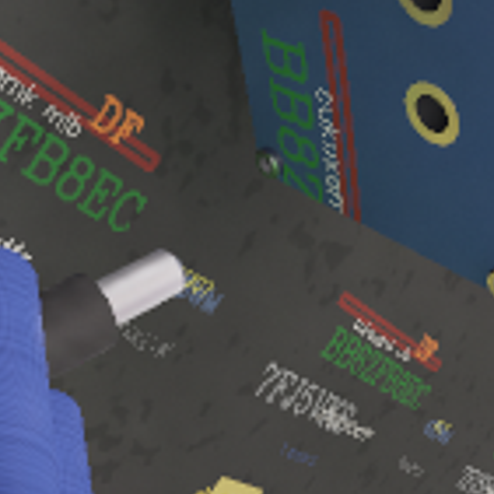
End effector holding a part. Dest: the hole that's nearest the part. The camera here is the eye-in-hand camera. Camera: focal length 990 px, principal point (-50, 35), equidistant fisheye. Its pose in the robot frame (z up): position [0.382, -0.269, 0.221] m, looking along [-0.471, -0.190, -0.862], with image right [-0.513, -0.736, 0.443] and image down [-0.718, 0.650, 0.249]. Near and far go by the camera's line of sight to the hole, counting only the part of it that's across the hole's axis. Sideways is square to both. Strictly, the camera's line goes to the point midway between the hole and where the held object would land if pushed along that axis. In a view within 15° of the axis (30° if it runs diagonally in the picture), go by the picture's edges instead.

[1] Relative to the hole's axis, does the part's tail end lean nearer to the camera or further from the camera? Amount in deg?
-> Nearer, 4.7 degrees
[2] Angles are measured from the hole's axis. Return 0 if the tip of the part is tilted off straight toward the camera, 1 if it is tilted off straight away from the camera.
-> 1
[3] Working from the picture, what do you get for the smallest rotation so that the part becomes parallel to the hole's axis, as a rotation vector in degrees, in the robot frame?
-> [0, 0, 7]
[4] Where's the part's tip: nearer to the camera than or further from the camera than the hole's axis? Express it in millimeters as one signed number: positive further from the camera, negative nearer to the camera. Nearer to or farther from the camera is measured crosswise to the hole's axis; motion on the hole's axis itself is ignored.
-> 1.9
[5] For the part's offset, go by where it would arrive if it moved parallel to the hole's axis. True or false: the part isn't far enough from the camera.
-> False
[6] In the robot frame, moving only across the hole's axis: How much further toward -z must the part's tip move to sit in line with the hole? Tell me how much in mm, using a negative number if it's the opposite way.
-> -3.6
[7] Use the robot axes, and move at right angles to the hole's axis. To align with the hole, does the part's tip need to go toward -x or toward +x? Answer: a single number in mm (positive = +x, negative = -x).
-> -0.8
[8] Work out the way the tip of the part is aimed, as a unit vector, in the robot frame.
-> [-0.39, -0.92, 0.00]
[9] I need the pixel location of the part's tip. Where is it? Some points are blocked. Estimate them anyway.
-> (174, 268)
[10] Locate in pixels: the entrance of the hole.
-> (431, 113)
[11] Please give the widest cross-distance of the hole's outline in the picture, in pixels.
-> 43 px
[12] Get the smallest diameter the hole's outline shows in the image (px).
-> 27 px
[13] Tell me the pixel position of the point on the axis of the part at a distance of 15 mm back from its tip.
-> (64, 325)
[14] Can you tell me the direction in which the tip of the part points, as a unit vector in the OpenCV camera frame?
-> [0.88, -0.32, 0.36]
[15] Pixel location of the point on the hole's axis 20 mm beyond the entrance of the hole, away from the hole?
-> (330, 191)
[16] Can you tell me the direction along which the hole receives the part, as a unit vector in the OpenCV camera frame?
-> [0.85, -0.42, 0.31]
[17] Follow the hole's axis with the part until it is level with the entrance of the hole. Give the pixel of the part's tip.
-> (411, 100)
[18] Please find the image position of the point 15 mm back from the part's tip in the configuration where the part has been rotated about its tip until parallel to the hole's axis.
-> (66, 337)
